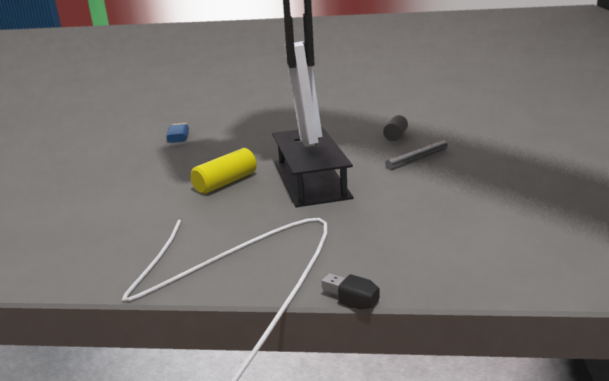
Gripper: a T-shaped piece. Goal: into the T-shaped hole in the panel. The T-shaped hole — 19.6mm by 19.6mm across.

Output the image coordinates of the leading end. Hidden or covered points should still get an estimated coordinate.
(312, 140)
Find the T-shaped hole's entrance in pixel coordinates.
(308, 141)
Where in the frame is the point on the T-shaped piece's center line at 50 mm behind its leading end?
(302, 75)
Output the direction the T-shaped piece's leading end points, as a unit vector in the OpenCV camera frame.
[0.15, 0.90, 0.40]
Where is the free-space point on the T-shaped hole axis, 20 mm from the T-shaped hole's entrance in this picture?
(306, 117)
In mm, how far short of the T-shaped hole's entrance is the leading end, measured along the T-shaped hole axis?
5.6 mm
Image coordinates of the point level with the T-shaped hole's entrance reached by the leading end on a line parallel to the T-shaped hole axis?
(312, 147)
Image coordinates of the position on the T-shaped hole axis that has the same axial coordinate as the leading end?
(307, 135)
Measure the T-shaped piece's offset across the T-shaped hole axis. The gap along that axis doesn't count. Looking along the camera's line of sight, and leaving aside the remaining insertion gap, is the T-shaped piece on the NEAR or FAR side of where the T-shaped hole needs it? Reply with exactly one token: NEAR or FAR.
NEAR
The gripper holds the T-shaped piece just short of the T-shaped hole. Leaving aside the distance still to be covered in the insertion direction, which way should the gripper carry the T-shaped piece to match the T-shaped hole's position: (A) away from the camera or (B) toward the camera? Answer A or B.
A
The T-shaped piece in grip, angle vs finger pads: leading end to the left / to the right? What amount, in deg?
right, 5°
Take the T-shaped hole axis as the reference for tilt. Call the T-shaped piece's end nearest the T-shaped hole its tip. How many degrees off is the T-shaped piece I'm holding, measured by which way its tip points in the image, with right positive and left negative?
5°
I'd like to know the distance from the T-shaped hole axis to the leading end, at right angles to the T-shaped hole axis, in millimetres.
12.6 mm
